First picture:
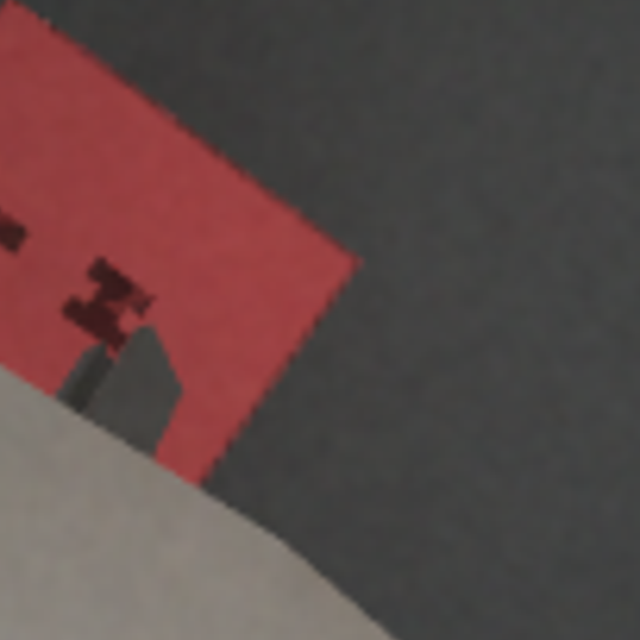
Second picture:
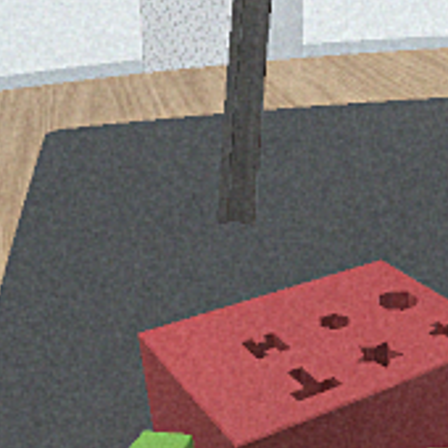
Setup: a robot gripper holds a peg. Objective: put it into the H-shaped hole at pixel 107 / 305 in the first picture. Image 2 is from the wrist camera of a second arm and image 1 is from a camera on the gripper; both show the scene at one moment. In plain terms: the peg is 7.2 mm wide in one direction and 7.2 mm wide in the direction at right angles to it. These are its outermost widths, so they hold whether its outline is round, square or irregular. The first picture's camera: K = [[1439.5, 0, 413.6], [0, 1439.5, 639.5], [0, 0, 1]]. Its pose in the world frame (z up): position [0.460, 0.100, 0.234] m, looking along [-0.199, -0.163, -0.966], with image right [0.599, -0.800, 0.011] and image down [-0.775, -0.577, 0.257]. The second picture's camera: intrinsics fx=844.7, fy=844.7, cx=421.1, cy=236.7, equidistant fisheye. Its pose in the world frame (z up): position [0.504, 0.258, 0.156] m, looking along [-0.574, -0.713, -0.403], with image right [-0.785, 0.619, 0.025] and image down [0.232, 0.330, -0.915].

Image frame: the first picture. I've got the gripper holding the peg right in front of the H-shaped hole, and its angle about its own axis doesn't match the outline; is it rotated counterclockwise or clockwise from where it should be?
It's rotated 31.8° clockwise from where it should be.
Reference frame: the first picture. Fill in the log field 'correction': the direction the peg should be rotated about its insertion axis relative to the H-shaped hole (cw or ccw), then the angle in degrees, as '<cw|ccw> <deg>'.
ccw 31.8
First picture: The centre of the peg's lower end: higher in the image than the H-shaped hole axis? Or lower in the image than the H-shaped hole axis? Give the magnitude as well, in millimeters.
Lower, 5.2 mm
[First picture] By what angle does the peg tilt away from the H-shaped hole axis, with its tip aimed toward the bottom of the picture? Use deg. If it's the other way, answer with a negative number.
-13.1
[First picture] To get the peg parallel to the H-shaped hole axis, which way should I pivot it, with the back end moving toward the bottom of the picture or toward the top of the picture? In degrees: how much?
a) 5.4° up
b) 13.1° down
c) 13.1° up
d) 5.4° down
c
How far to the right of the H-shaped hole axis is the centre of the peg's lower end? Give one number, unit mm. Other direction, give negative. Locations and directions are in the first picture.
7.3
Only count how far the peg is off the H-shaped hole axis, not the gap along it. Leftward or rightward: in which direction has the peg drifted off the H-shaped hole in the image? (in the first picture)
Rightward
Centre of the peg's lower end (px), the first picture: x=135, y=368
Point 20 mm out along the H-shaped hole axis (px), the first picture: x=68, y=312
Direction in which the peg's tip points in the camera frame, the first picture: [0.00, -0.47, 0.88]
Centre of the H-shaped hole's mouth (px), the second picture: x=265, y=344
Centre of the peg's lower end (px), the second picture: x=236, y=220
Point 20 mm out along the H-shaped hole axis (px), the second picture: x=259, y=256
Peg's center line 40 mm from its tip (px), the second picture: x=250, y=21
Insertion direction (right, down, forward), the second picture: [-0.02, 0.91, 0.40]
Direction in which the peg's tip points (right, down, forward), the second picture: [-0.09, 0.98, 0.19]
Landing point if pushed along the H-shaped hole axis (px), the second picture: x=244, y=326
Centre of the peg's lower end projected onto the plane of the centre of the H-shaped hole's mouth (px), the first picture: x=173, y=352
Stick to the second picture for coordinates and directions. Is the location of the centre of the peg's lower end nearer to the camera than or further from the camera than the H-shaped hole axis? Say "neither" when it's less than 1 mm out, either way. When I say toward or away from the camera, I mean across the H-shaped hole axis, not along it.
Further
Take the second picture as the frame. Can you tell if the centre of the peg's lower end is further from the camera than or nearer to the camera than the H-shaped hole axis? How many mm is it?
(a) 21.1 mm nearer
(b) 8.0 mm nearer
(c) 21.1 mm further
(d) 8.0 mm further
d
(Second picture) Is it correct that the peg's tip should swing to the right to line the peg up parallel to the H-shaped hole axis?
Yes
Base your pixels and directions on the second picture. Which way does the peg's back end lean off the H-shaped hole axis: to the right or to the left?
Right
